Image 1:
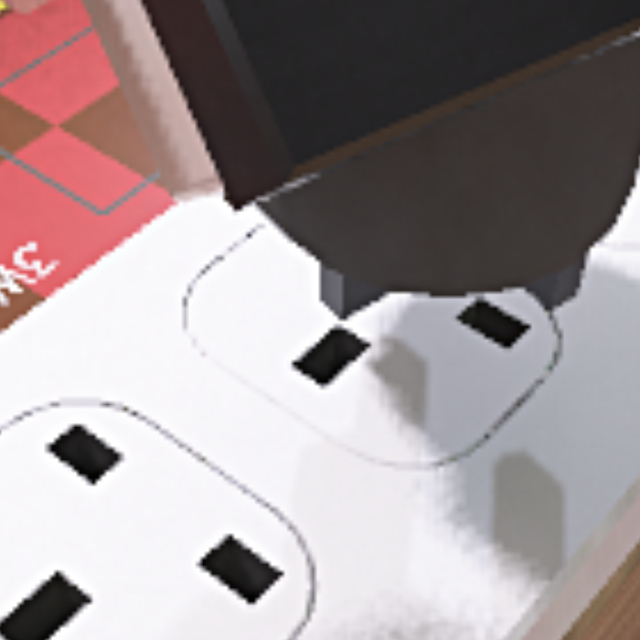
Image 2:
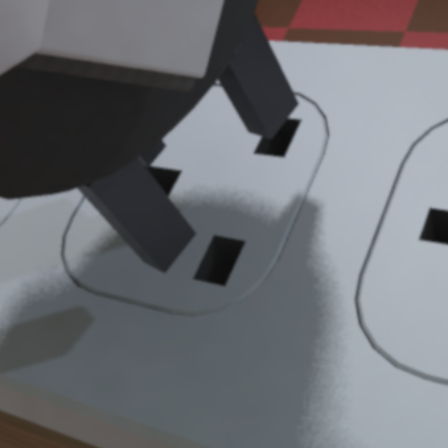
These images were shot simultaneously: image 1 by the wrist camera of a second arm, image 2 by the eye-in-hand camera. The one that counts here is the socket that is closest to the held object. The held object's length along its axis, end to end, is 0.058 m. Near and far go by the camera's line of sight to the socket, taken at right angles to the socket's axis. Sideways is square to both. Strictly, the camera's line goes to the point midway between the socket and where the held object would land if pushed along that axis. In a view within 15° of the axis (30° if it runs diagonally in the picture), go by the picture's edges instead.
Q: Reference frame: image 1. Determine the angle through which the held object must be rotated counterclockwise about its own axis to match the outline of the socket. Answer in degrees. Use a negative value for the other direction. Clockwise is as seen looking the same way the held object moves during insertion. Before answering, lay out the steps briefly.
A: Across its bottom, its midline runs from (330,313) to (491,221)
Matched to the socket, that would run from (350,329) to (471,207)
So it's rolled about 15° clockwise
=> +15
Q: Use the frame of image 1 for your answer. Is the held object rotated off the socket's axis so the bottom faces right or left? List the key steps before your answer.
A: Bottom at (412,266)
10 mm back along its center line: (418,205)
If it were straight, that would be at (425,199)
The difference has a component of 5.3 px left
At about 9.43 px/mm, that's 5.3 / 9.43 = 0.6 mm
Its top leans asin(0.6 / 10) = 3° that way, so its bottom points right
=> Right
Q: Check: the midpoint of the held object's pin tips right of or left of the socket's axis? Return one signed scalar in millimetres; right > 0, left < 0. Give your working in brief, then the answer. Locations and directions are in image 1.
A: Bottom at (412,266), socket at (370,320)
Gap along the axis ≈ 9.1 mm
Pushed straight in, it lands at (401,321)
Its miss has a component of 31.5 px right
Scale that way ≈ 8.55 px/mm
Offset = 31.5 / 8.55 = 3.7 mm
=> +3.7
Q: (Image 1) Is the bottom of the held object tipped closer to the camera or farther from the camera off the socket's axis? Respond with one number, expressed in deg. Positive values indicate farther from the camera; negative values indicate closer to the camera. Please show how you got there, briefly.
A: Bottom at (412,266)
10 mm back along its center line: (418,205)
If it were straight, that would be at (425,199)
The difference has a component of 6.7 px closer to the camera
At about 6.13 px/mm, that's 6.7 / 6.13 = 1.1 mm
Its top leans asin(1.1 / 10) = 6° that way, so its bottom points farther from the camera
=> +6
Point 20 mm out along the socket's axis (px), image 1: (391,191)
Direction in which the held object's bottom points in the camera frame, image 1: [0.07, 0.59, 0.80]
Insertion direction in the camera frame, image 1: [-0.01, 0.66, 0.75]
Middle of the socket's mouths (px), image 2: (192,186)
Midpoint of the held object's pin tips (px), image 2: (175,165)
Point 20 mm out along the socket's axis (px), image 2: (138,90)
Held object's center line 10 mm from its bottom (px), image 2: (139,114)
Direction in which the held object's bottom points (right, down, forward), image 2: [0.42, 0.55, 0.72]
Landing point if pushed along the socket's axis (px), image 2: (198,204)
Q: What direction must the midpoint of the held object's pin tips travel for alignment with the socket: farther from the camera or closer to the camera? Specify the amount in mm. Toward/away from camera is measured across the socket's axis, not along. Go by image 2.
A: Farther, 3.7 mm
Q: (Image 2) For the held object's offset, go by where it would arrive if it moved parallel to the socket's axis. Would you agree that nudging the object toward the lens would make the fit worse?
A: Yes
